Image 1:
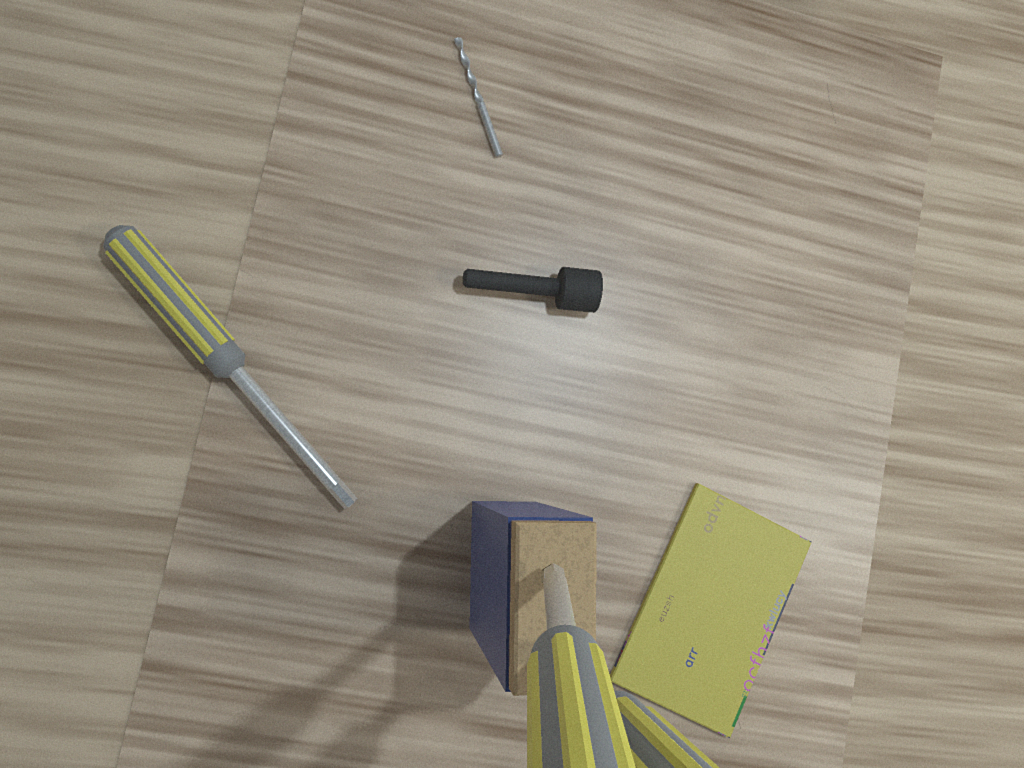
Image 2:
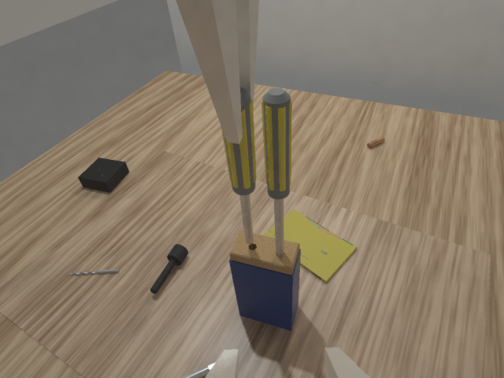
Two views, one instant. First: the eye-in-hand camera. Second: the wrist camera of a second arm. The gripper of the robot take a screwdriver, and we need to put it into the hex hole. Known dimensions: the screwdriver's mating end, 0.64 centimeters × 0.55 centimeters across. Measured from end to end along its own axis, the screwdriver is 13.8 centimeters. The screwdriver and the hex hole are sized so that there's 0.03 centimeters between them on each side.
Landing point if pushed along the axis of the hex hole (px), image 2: [250, 247]
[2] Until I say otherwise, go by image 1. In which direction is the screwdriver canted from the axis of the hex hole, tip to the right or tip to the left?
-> Right
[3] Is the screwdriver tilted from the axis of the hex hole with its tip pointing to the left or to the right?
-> Right
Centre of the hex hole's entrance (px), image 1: [551, 575]
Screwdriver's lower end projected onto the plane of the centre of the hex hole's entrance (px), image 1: [548, 570]
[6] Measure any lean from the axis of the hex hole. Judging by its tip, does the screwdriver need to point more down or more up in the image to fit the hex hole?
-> down
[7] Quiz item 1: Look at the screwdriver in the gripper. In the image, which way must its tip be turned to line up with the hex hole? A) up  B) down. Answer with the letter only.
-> B
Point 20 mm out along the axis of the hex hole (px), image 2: [250, 229]
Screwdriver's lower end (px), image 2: [249, 241]
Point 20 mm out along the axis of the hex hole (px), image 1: [567, 586]
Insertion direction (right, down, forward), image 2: [0.07, 0.73, 0.68]
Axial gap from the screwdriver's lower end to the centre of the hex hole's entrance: 8 mm
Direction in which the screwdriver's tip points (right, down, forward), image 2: [0.04, 0.58, 0.81]
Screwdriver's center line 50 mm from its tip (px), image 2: [245, 205]
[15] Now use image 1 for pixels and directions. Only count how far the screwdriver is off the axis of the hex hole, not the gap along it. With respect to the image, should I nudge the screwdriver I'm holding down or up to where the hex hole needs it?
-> down
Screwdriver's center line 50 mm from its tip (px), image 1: [561, 627]
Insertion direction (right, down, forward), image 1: [-0.17, 0.09, 0.98]
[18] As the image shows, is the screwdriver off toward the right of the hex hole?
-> No
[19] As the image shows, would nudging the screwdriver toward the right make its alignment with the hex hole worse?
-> No
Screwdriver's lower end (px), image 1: [553, 574]
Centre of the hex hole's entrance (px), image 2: [252, 246]
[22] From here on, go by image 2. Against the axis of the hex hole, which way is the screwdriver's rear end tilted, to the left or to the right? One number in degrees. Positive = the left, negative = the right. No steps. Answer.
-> 0
